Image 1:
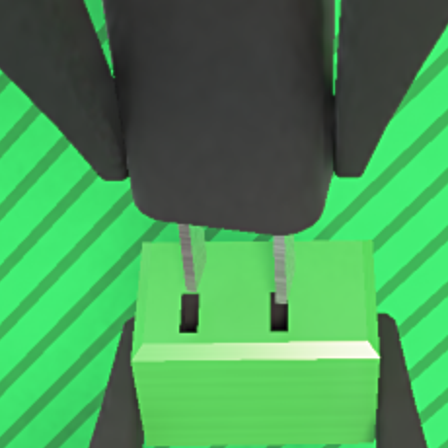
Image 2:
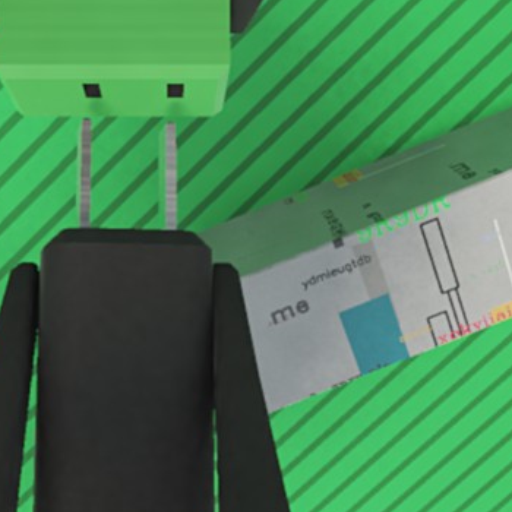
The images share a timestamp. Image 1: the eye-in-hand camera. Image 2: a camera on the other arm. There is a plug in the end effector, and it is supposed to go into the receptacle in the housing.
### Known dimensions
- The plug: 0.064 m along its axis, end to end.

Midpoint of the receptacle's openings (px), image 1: (234, 312)
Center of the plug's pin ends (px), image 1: (241, 282)
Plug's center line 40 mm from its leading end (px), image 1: (224, 49)
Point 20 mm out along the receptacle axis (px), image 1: (226, 213)
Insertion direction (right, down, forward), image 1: [0.01, 0.63, 0.77]
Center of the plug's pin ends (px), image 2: (126, 124)
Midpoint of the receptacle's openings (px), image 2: (133, 91)
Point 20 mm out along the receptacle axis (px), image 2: (132, 220)
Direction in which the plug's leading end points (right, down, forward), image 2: [0.00, -0.97, 0.23]
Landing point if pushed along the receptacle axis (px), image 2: (126, 93)
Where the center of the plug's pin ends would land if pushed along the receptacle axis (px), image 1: (242, 306)

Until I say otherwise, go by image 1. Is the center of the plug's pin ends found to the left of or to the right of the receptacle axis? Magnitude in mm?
Right, 1.3 mm

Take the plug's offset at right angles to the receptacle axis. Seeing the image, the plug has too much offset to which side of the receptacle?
The right

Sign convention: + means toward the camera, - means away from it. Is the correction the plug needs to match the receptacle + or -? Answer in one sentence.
The correction is +.

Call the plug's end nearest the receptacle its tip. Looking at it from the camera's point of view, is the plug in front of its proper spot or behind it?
behind

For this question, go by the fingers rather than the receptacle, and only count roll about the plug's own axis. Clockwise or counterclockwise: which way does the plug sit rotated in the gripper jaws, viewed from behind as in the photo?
Clockwise

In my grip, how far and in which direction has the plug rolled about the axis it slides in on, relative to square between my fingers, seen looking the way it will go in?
11° clockwise

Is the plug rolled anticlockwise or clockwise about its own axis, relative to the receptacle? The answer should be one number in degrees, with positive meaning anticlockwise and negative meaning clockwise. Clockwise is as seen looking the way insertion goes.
-11

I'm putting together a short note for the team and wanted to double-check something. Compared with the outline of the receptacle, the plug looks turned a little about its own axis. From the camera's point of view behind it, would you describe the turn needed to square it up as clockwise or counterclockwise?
Counterclockwise

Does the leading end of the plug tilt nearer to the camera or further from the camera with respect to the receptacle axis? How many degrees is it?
Nearer, 1°

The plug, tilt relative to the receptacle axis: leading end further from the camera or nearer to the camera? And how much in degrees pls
Nearer, 1°
